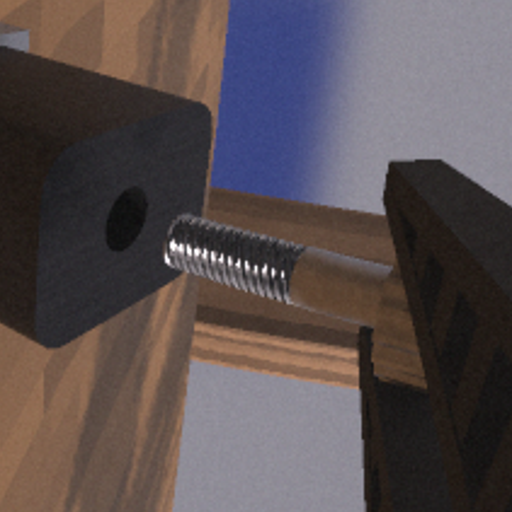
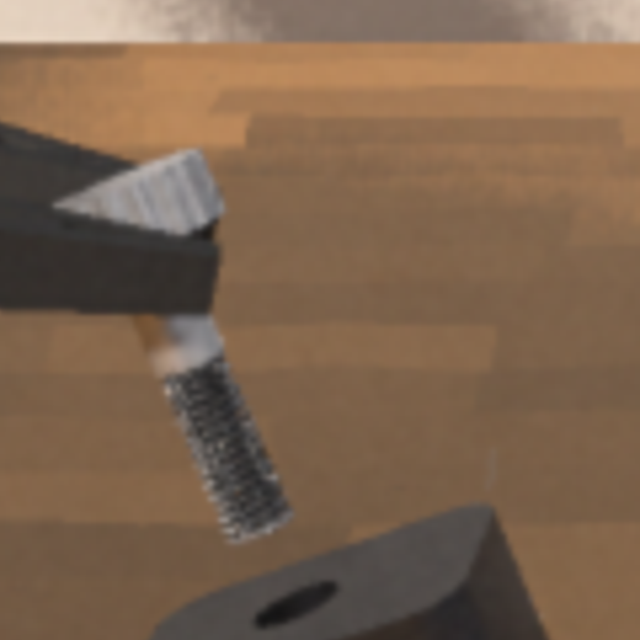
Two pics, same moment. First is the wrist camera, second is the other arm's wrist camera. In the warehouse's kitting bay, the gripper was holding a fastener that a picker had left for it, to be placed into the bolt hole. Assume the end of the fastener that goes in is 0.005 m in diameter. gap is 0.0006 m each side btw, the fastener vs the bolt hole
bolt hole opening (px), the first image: (126, 219)
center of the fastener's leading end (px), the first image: (178, 240)
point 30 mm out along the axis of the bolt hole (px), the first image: (449, 337)
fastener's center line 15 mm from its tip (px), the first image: (337, 285)
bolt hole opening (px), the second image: (296, 604)
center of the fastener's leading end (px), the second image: (262, 529)
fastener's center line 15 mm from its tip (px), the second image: (173, 322)
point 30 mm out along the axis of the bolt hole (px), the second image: (119, 195)
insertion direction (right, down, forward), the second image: [0.36, 0.92, 0.18]
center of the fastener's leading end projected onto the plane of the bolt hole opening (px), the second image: (294, 605)
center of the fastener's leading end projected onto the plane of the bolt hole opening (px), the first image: (126, 219)

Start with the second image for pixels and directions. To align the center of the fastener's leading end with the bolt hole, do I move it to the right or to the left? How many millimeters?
0.1 mm right

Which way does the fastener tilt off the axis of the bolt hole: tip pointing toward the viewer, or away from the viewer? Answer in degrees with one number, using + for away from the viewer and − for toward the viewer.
-6

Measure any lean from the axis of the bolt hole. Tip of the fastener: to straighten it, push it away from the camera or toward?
Away

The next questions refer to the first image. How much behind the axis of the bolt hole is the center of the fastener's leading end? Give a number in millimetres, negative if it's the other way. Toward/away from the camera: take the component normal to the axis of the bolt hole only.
-0.1

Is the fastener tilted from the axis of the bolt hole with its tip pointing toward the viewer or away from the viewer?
away

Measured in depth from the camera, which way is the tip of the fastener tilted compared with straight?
Away from the camera
